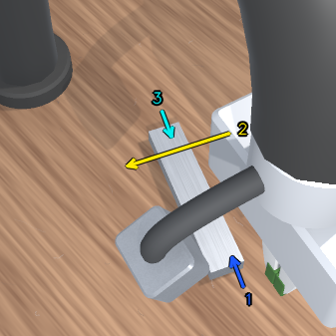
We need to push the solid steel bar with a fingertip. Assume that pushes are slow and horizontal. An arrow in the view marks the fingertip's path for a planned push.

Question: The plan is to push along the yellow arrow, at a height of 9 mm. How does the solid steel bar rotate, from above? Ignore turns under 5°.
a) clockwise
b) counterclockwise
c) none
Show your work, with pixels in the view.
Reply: The push goes from (229, 133) to (127, 166).
In the view, it goes mostly left.
The center of mass is at (193, 196).
The push's line passes above the center of mass.
Pushing left, above the center of mass, turns it counterclockwise.
Answer: b
